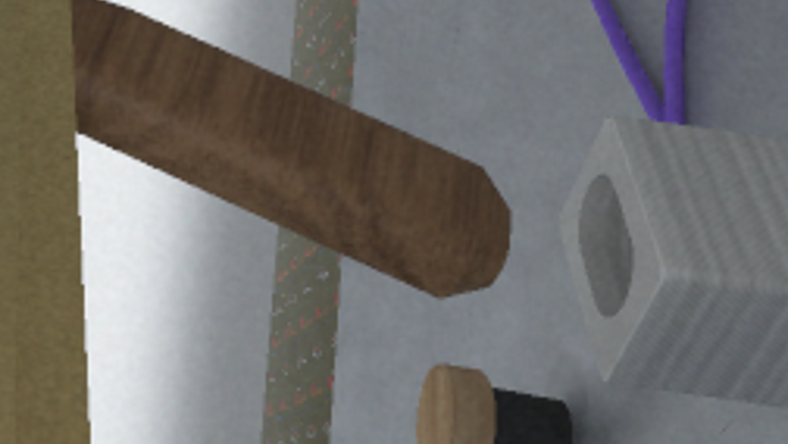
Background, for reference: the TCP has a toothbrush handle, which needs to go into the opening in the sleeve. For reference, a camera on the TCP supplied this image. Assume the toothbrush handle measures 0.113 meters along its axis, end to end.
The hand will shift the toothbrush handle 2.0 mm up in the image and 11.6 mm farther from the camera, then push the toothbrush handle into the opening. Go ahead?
No. Tilt the toothbrush handle's back end 17 degrees down in the image, pivoting on its leading end. Twist it 4 degrees counterclockwise, as seen from its back end. Then make that move, and slide it straight in.

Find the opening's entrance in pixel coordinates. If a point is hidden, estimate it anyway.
(604, 244)

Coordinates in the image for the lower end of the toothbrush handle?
(496, 247)

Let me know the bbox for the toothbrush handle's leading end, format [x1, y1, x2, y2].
[480, 208, 511, 288]

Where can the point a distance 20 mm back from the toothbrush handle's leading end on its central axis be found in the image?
(315, 165)

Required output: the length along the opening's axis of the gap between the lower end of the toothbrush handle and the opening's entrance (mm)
15.2

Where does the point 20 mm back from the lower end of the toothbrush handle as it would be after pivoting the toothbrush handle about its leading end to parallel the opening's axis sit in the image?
(299, 219)

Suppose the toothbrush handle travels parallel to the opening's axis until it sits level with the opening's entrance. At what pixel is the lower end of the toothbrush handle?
(648, 269)
